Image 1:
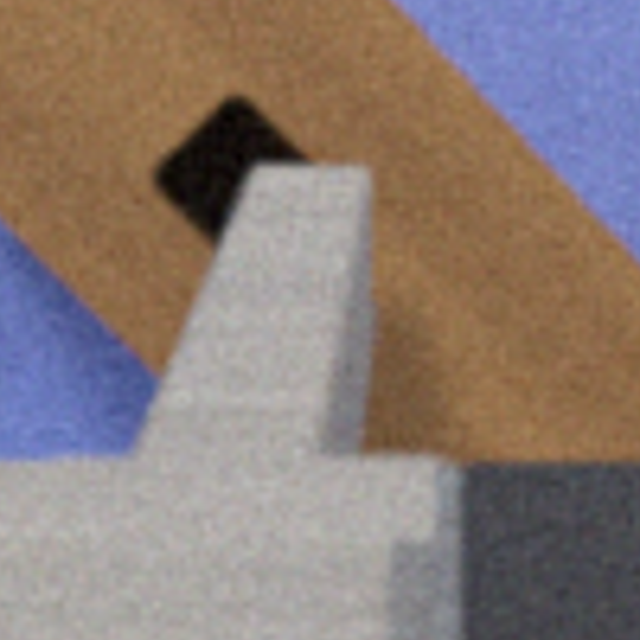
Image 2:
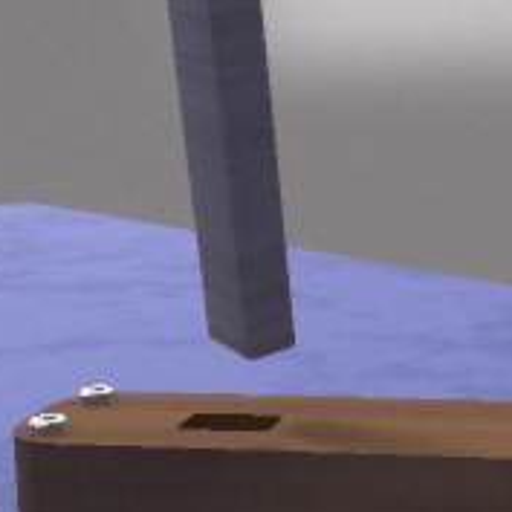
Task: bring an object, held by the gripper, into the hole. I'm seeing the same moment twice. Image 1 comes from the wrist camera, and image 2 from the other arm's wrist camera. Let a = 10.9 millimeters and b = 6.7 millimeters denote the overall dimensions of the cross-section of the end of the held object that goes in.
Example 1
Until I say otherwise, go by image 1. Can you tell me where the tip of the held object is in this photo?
(312, 261)
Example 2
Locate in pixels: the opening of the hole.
(261, 203)
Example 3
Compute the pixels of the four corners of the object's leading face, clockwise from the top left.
(249, 166), (370, 166), (373, 354), (255, 354)
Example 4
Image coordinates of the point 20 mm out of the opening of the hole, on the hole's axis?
(290, 228)
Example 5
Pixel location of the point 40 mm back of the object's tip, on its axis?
(248, 511)
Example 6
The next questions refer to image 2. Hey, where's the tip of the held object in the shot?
(251, 340)
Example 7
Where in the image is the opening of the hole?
(230, 422)
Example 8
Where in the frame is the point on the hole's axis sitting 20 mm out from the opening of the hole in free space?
(223, 265)
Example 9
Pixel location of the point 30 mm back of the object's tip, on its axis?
(225, 105)
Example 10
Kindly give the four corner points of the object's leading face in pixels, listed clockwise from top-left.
(206, 335), (251, 320), (298, 345), (251, 361)
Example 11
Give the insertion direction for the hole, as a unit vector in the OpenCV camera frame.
[0.03, 0.99, 0.13]
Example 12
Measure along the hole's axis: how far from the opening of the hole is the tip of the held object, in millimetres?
10.6 mm
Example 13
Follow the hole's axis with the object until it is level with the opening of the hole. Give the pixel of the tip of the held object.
(254, 423)
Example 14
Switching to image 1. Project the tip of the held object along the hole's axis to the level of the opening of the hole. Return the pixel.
(294, 245)
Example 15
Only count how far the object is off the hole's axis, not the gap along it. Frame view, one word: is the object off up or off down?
down
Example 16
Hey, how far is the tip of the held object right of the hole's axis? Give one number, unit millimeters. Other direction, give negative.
2.0
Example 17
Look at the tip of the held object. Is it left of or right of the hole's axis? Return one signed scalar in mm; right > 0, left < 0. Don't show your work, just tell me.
2.0
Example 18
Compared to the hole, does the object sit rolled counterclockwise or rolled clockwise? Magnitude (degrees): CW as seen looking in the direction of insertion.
Clockwise, 43°
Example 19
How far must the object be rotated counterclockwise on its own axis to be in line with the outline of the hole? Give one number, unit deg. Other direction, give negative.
43
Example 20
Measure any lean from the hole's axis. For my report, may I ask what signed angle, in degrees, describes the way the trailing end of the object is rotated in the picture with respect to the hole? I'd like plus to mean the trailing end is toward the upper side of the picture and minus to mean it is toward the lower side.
-9°
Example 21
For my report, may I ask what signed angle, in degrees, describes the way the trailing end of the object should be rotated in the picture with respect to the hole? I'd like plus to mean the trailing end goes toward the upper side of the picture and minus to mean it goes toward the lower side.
+9°
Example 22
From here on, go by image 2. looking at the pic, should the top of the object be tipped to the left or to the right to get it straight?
right
